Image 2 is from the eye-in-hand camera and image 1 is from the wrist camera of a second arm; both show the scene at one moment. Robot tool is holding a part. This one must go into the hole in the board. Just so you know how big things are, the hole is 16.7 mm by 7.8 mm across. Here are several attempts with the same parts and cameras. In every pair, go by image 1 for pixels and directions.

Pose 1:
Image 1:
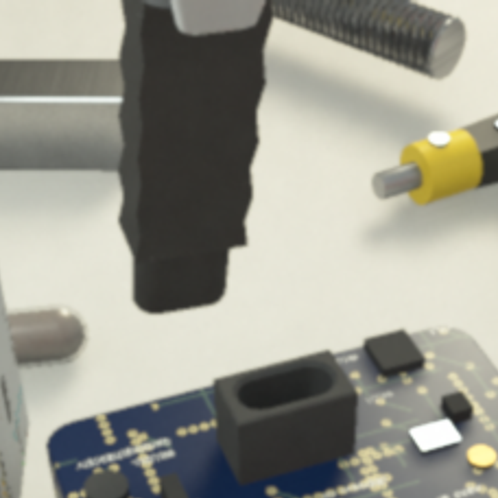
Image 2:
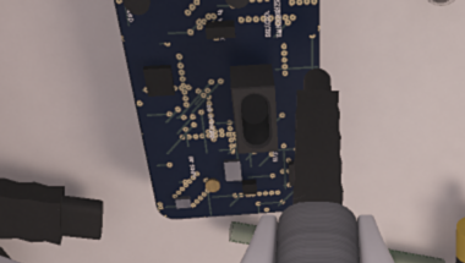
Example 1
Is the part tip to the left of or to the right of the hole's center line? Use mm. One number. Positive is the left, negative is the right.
17

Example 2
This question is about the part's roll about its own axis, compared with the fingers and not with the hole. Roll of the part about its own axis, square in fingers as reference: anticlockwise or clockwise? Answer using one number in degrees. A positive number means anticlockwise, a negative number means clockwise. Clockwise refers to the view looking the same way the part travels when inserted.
-1

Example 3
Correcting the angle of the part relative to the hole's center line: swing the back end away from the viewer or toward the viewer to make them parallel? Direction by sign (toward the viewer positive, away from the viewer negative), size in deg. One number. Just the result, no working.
-5

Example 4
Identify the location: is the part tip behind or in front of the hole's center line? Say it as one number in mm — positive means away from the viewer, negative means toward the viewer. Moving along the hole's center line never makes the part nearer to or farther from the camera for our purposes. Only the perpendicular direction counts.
12
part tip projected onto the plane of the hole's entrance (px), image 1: [182, 341]

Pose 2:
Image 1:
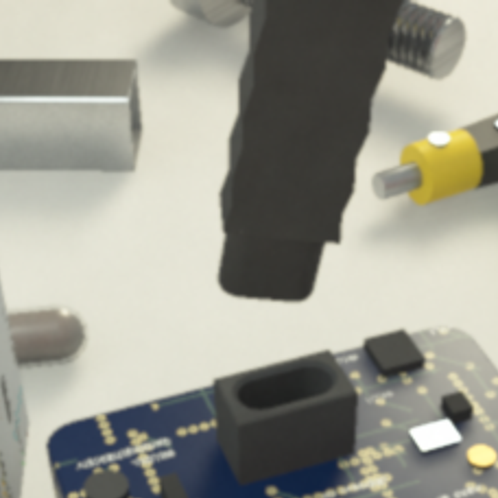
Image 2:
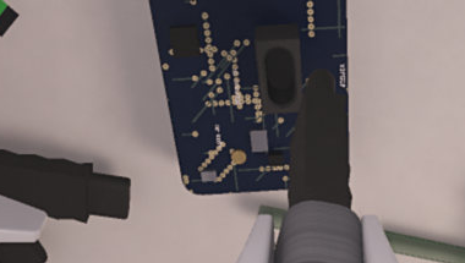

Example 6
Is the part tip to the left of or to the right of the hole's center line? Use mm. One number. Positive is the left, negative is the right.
3

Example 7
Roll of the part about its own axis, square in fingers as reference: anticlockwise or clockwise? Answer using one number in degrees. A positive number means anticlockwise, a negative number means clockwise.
-14

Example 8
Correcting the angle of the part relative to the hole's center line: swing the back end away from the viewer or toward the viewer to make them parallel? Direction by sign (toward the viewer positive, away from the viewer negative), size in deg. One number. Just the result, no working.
0

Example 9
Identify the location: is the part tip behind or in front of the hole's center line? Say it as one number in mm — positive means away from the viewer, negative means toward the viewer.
9
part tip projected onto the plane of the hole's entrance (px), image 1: [265, 348]
